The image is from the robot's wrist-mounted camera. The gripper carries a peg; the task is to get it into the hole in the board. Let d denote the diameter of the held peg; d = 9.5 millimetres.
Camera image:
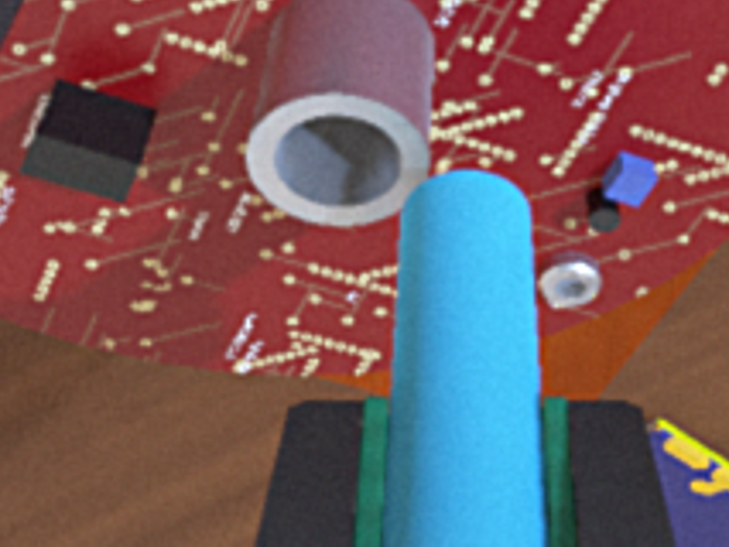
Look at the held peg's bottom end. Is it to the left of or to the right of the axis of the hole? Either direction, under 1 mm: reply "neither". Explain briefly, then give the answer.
Tip at [465, 205], hole at [338, 162]
Gap along the axis ≈ 2.0 mm
Pushed straight in, it lands at [465, 184]
Its miss has a component of 128.3 px to the right
Scale that way ≈ 13.18 px/mm
Offset = 128.3 / 13.18 = 9.7 mm
Answer: Right
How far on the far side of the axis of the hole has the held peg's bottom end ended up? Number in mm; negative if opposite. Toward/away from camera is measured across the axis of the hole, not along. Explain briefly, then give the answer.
Tip at [465, 205], hole at [338, 162]
Gap along the axis ≈ 2.0 mm
Pushed straight in, it lands at [465, 184]
Its miss has a component of 16.4 px further from the camera
Scale that way ≈ 9.37 px/mm
Offset = 16.4 / 9.37 = 1.8 mm
Answer: 1.8
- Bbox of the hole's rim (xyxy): [273, 114, 402, 207]
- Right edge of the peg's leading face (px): [515, 208]
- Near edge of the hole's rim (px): [339, 114]
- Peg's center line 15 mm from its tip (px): [465, 397]
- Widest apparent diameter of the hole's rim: 129 px
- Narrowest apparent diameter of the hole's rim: 92 px
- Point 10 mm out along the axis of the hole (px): [324, 277]
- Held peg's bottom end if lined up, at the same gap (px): [335, 183]
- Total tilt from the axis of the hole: 0 deg
